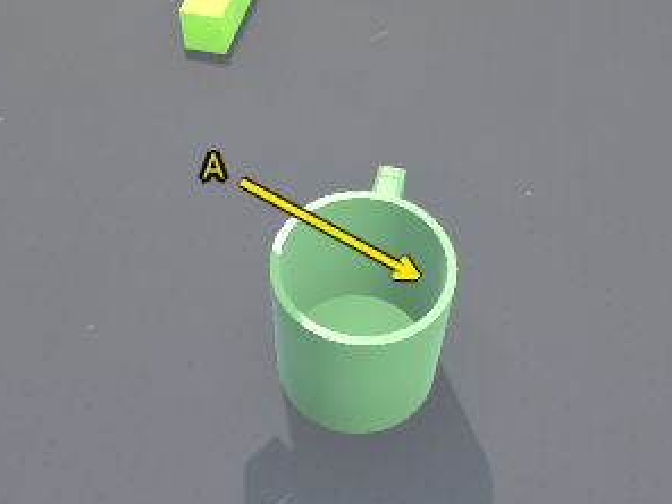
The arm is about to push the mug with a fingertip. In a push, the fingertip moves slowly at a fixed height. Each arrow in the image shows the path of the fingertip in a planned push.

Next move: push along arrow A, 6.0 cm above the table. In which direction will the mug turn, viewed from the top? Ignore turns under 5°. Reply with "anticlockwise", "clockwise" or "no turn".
clockwise
